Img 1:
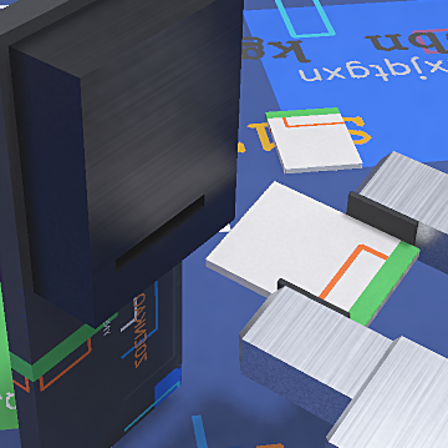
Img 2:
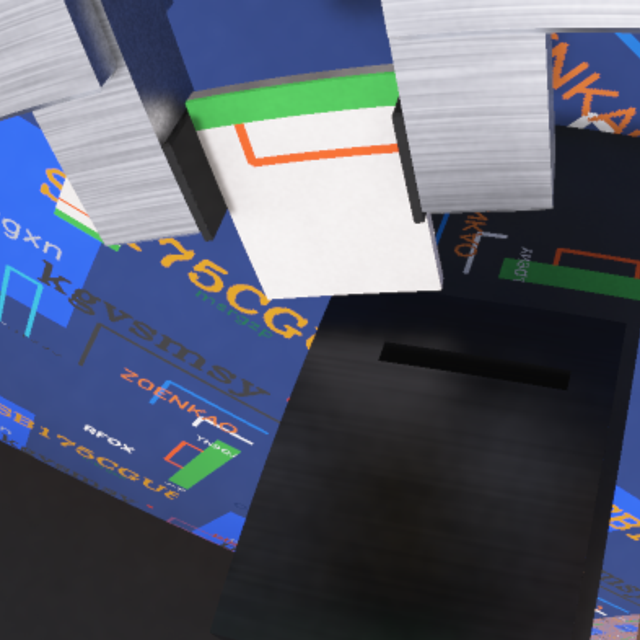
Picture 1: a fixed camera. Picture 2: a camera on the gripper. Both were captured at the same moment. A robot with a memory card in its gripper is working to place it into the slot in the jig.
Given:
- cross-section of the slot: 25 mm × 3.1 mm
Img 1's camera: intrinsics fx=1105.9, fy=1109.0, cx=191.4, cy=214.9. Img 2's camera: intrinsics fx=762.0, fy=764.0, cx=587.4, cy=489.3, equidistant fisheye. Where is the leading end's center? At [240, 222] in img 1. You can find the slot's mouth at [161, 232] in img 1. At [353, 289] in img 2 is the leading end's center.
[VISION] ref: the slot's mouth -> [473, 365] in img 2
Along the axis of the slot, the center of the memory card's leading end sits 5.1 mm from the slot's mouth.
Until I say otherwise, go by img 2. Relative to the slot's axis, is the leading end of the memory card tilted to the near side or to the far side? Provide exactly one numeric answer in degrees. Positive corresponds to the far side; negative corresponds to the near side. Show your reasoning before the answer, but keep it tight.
If it were straight, the memory card would be seen about 42° from end-on
It's seen about 47° from end-on
Its tail end leans 47 - 42 = 5° to the far side, so its leading end points to the near side
=> -5
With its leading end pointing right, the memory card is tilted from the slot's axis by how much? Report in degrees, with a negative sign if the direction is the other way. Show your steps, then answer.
Leading end at [353, 289]
30 mm back along its center line: [293, 95]
If it were straight, that would be at [303, 106]
The difference has a component of 9.8 px left
At about 9.64 px/mm, that's 9.8 / 9.64 = 1.0 mm
Its tail end leans asin(1.0 / 30) = 2° that way, so its leading end points right
=> 2
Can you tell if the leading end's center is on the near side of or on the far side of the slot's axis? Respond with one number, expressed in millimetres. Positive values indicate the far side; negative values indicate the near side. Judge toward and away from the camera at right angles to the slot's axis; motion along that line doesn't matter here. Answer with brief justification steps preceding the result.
Img 2: leading end at [353, 289], slot at [473, 365]
Img 1: leading end at [240, 222], slot at [161, 232]
Let g be the gap along the axis, d the offset away from img 2's camera, and s the offset to the right in img 2
s ≈ -13.1 mm
In img 2 it looks 12.0 mm out along the axis: 0.56 g + 0.82 d + 0.1 s = 12.0
In img 1 it looks 12.5 mm out along the axis: 0.86 g + 0.48 d - 0.15 s = 12.5
Solving: g = 5.2 mm, d = 12.7 mm
=> 12.7
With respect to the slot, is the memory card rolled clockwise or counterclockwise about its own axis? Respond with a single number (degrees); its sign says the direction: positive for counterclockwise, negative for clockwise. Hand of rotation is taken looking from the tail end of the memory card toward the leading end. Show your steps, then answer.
Across its leading end, its midline runs from [270, 294] to [442, 285]
Matched to the slot, that would run from [274, 284] to [439, 296]
So it's rolled about 9° counterclockwise
=> 9
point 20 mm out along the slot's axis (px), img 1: [250, 278]
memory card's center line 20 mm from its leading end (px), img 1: [331, 266]
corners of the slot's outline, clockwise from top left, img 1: [115, 260], [204, 193], [204, 206], [115, 273]
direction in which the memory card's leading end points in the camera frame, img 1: [-0.82, -0.41, 0.40]
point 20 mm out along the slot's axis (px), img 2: [461, 260]
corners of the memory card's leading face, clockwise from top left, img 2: [272, 289], [443, 279], [441, 291], [268, 300]
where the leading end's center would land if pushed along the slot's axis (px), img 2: [360, 312]
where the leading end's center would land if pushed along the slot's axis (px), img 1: [219, 211]
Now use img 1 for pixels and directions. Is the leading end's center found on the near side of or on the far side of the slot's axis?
far side
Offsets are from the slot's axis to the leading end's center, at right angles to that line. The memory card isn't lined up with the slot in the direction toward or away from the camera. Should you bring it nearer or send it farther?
Nearer
